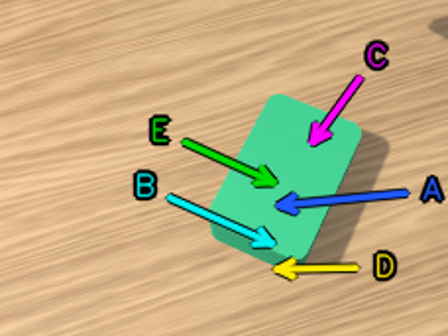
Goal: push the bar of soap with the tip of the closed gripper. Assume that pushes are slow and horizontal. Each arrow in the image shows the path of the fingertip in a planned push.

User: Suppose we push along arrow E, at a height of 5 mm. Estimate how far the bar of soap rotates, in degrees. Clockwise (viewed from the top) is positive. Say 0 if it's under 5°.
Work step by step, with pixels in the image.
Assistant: The push goes from (185, 142) to (273, 182).
In the image, it goes mostly right.
The center of mass is at (285, 181). Projected to the push's height, it's at (284, 187).
The push's line passes through the center of mass.
Pushing right, through the center of mass, slides it with almost no turn.
Answer: 0
